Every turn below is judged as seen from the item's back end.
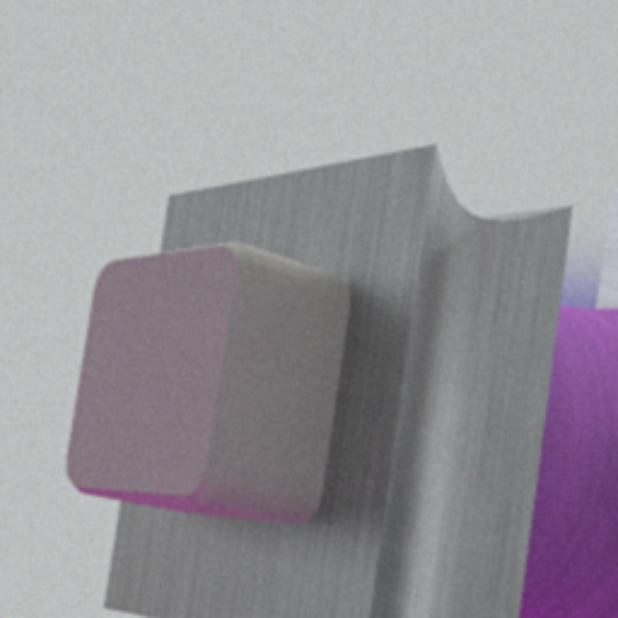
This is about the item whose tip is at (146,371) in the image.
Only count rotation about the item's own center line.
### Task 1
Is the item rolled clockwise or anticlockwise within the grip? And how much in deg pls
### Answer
4° clockwise
